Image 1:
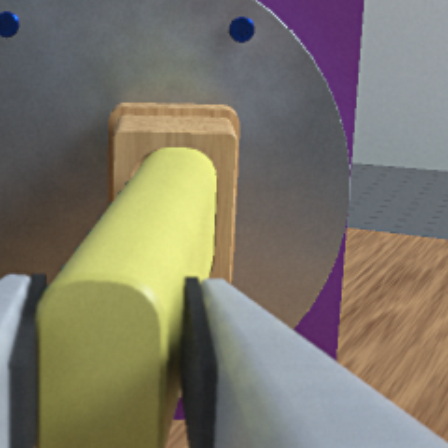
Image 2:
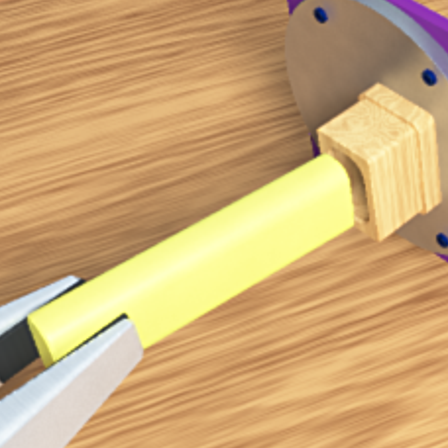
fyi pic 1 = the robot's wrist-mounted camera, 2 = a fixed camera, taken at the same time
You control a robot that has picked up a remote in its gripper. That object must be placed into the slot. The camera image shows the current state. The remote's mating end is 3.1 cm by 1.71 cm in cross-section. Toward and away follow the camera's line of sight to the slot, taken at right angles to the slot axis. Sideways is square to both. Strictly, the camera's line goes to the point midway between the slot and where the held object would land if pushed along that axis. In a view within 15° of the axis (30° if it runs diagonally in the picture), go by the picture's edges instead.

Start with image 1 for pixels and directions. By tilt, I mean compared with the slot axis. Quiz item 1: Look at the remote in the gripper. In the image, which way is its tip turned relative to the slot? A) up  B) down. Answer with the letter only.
B
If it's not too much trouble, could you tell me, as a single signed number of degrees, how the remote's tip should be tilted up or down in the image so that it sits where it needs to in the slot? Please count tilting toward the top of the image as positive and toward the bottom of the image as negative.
+2°
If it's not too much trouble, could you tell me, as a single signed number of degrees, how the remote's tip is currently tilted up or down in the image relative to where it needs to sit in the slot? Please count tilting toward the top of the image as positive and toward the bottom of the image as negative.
-2°
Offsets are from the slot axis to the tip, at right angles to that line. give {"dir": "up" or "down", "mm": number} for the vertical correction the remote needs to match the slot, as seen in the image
{"dir": "down", "mm": 3}
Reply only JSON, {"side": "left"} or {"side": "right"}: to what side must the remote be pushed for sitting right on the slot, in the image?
{"side": "left"}
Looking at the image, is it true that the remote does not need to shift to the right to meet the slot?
Yes
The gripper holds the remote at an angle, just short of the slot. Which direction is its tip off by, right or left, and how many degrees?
Right, 6 degrees
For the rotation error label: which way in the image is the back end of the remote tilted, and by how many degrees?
Left, 6°
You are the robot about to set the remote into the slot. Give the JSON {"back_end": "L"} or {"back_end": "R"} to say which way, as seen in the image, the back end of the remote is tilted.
{"back_end": "L"}
